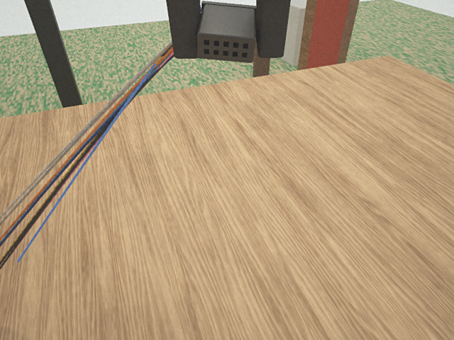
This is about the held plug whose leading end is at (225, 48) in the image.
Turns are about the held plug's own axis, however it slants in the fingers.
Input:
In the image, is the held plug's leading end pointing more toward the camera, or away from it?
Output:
toward

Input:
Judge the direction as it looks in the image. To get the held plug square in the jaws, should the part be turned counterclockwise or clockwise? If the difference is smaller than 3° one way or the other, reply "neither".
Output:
counterclockwise

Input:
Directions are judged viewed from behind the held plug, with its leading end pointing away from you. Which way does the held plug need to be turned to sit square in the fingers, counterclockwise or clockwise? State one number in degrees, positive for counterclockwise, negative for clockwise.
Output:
-4.5

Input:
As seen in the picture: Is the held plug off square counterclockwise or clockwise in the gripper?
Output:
clockwise
